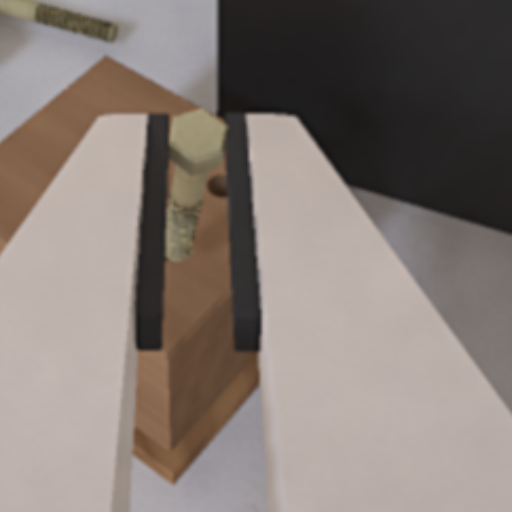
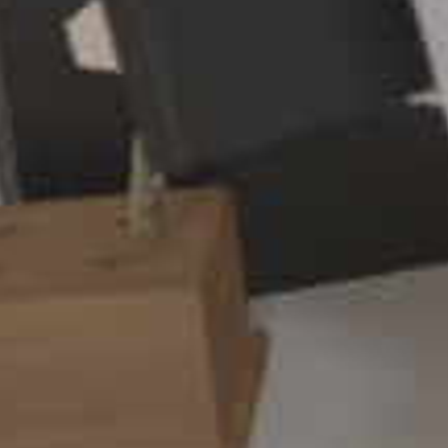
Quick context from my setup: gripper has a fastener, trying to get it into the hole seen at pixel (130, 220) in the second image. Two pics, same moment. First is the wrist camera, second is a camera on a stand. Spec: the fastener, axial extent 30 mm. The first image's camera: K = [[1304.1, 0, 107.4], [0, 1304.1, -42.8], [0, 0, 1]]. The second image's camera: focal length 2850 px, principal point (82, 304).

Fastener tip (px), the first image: (176, 247)
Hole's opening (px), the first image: (221, 185)
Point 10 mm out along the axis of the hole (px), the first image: (222, 136)
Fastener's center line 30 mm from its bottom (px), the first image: (198, 135)
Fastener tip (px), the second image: (143, 223)
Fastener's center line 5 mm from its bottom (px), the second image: (147, 188)
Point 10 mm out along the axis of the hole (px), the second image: (119, 147)
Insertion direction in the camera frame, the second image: [0.14, 0.93, 0.35]
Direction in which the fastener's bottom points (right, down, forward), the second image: [-0.07, 0.86, 0.51]
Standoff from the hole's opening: 5.0 mm
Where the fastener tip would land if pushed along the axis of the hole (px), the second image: (149, 261)
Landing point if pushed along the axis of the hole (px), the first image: (177, 271)
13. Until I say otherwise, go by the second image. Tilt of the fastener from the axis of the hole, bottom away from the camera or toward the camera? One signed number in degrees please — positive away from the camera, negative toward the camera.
10
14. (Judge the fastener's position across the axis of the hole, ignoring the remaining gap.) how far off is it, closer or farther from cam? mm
closer, 16.3 mm
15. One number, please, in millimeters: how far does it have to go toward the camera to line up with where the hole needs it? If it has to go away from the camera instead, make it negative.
-16.3 mm
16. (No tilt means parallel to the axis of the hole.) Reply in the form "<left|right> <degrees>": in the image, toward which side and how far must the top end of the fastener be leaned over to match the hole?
left 12
